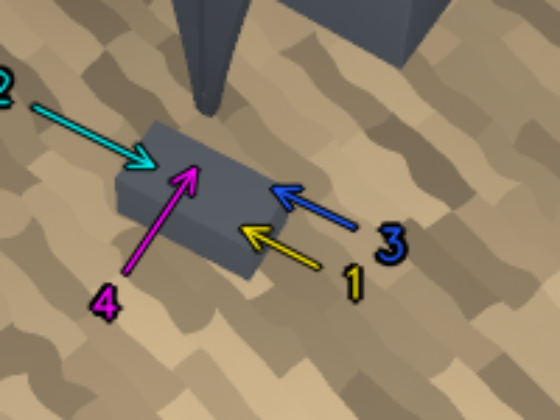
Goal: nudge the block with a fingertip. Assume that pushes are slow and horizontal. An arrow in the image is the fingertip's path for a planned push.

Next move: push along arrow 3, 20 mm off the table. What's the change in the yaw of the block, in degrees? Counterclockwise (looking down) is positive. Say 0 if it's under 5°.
6
